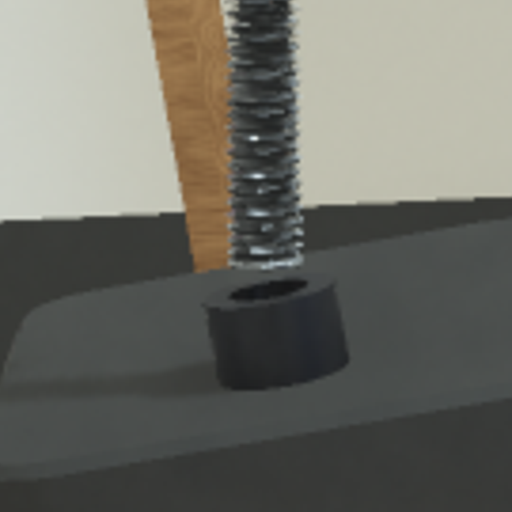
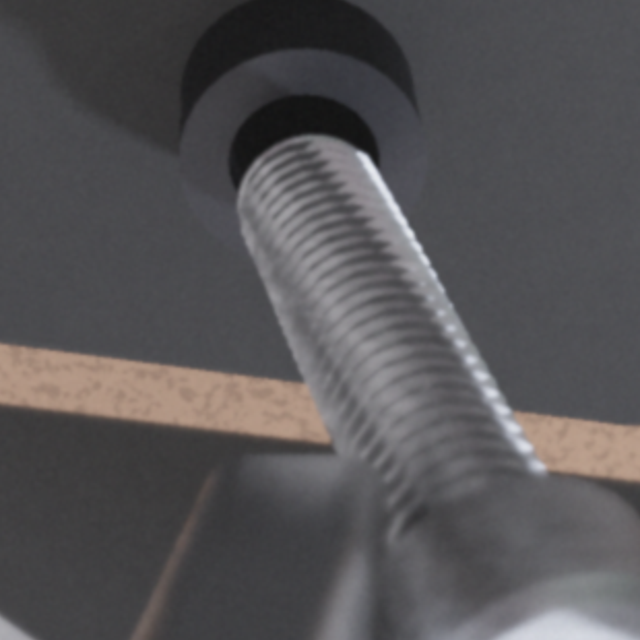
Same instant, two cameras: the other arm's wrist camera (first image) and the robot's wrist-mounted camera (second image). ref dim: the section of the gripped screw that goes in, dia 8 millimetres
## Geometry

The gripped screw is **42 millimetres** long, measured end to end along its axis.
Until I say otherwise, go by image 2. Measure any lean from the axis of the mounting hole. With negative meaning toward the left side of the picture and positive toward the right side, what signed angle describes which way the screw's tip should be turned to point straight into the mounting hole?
+10°
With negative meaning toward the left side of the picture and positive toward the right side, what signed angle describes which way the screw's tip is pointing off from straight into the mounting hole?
-10°
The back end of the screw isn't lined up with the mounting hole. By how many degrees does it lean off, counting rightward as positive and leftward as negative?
+10°
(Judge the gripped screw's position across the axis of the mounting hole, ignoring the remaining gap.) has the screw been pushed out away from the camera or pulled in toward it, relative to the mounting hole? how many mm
pushed out away from the camera, 1 mm
